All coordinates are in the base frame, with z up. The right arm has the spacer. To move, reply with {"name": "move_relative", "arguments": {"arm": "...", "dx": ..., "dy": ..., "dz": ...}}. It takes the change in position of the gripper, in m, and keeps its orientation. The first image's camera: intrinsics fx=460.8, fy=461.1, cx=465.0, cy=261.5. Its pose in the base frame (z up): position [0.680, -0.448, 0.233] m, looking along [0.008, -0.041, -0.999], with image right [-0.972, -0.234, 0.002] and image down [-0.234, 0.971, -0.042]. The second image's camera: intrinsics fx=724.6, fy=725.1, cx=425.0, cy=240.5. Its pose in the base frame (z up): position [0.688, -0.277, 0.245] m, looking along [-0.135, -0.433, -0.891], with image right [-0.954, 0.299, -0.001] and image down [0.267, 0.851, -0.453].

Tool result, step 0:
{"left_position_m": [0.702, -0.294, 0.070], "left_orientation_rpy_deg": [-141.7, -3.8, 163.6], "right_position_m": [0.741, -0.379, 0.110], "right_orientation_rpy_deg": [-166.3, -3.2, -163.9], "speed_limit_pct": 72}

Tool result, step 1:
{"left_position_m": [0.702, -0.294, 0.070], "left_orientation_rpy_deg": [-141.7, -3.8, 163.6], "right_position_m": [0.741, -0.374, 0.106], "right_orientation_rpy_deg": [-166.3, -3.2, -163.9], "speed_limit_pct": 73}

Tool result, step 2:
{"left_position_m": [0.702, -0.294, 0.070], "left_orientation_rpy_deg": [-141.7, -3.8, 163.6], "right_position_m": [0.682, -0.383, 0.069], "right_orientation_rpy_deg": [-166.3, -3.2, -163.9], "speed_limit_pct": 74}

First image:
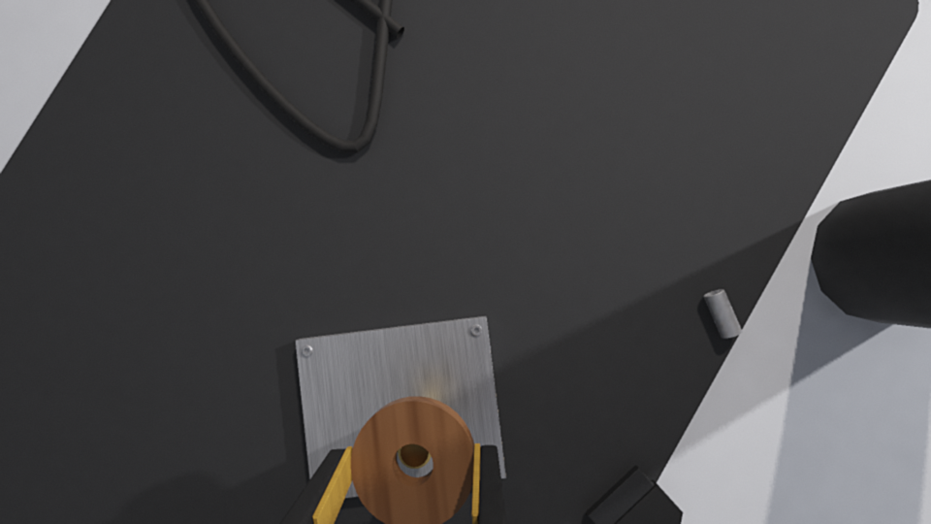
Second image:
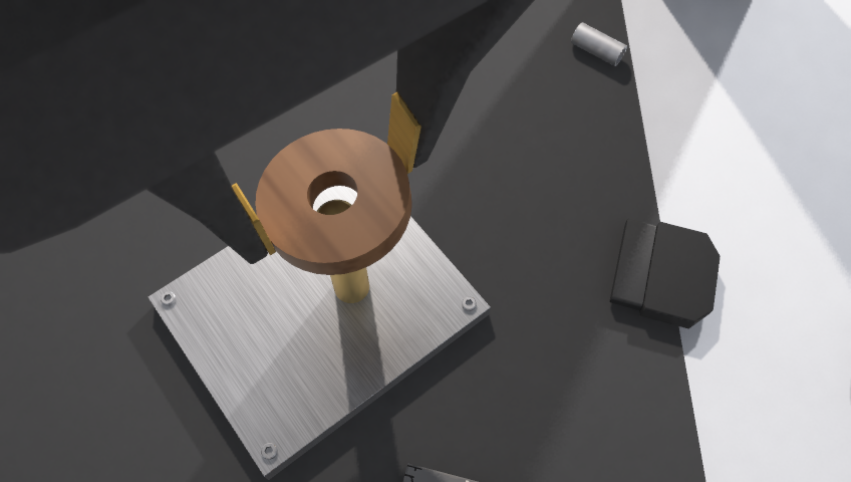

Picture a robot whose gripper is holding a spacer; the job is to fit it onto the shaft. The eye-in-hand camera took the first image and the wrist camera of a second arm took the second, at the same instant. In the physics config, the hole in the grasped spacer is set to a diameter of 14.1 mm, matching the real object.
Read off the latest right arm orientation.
[-166.3, -3.2, -163.9]
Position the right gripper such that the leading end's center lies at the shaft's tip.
{"name": "move_relative", "arguments": {"arm": "right", "dx": 0.001, "dy": 0.000, "dz": -0.004}}
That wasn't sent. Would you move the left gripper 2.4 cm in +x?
{"name": "move_relative", "arguments": {"arm": "left", "dx": 0.024, "dy": 0.000, "dz": 0.000}}
